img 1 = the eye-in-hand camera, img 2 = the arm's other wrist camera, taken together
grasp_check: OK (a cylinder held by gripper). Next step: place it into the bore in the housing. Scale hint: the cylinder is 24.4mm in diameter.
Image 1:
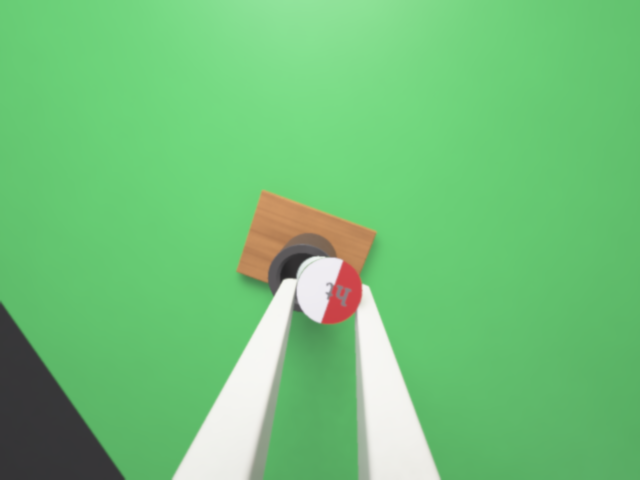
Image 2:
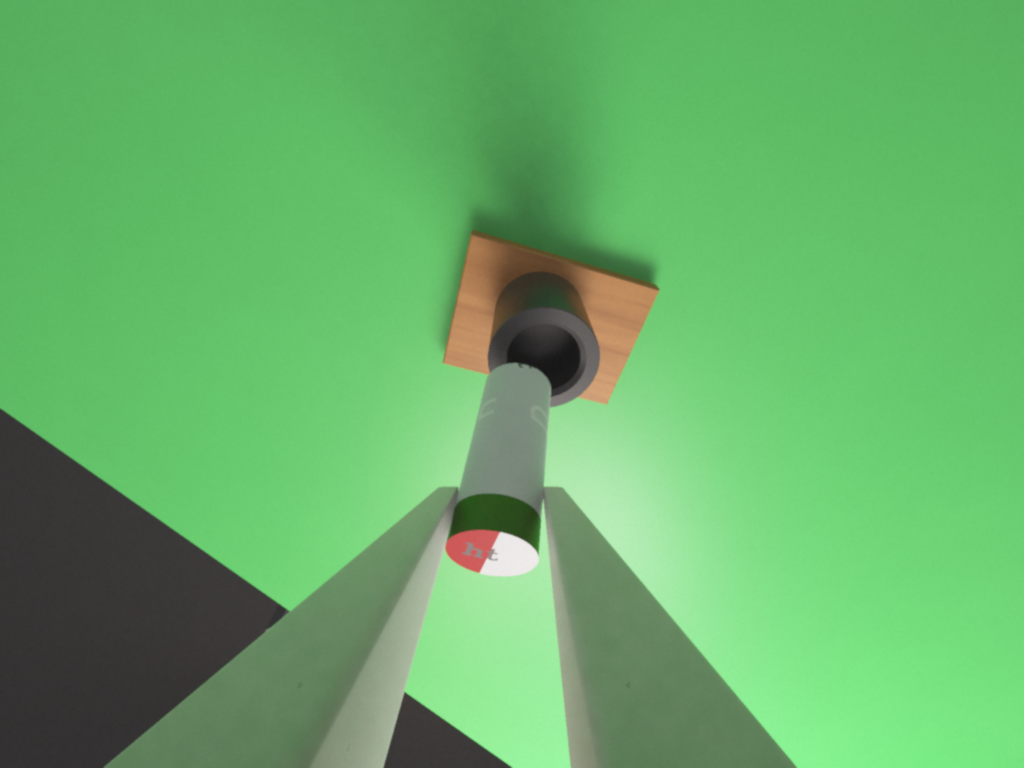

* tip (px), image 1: (318, 278)
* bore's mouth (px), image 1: (302, 279)
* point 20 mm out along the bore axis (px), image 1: (299, 289)
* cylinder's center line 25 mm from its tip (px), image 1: (321, 281)
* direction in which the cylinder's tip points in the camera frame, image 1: [-0.07, 0.02, 1.00]
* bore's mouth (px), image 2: (543, 361)
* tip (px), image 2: (517, 389)
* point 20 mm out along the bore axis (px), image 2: (546, 386)
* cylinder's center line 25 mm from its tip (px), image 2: (509, 440)
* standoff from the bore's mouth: 12.6 mm
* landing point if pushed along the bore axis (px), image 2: (518, 373)
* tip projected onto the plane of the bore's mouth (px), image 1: (319, 272)

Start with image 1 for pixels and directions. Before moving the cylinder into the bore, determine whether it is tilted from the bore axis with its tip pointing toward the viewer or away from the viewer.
away

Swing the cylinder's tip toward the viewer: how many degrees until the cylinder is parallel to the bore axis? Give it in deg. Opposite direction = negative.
+13

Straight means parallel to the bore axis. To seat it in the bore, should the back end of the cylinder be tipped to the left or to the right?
left

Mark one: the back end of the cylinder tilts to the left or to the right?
right

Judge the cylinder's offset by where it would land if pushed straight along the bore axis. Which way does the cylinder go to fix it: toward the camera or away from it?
Away from the camera, 7.0 mm.

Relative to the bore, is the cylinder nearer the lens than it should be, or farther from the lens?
Nearer

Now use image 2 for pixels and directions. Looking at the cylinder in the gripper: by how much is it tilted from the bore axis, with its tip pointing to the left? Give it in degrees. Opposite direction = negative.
-6

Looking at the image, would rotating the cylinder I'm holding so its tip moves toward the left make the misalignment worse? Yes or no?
No
